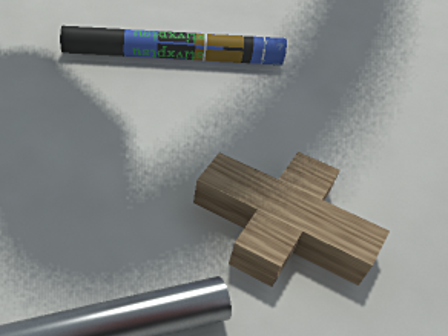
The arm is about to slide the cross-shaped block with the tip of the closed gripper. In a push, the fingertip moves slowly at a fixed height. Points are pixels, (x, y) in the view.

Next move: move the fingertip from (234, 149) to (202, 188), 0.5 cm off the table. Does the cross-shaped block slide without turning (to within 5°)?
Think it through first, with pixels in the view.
In the view, it goes mostly down.
The center of mass is at (285, 215). Projected to the push's height, it's at (283, 220).
The push's line passes left of the center of mass.
Pushing down, left of the center of mass, turns it counterclockwise.
Answer: No
